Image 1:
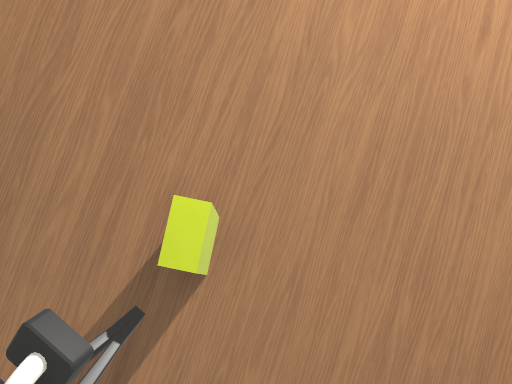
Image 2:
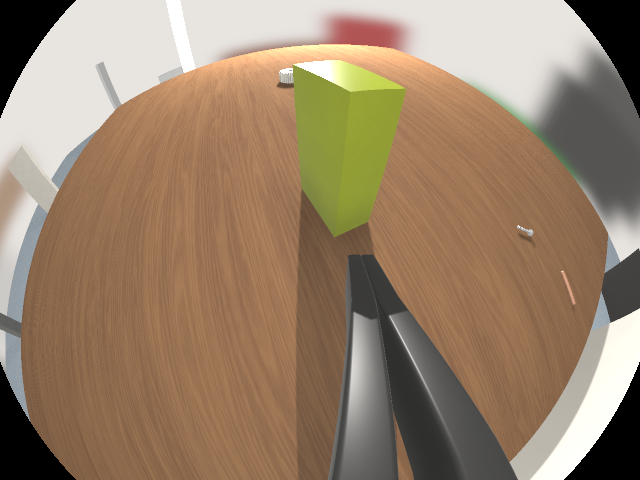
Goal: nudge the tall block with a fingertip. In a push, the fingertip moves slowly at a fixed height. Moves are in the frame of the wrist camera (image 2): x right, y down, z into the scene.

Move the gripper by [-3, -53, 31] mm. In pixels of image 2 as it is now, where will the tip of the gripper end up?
[342, 170]

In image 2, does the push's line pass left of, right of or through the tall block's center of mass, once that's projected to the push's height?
Through it

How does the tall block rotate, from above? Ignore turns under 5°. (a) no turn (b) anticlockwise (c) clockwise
a

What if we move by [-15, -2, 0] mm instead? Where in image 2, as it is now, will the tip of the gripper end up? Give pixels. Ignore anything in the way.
[322, 270]

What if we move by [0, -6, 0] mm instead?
[359, 259]

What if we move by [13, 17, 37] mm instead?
[368, 292]

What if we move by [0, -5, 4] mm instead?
[357, 260]

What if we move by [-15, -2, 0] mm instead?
[322, 269]
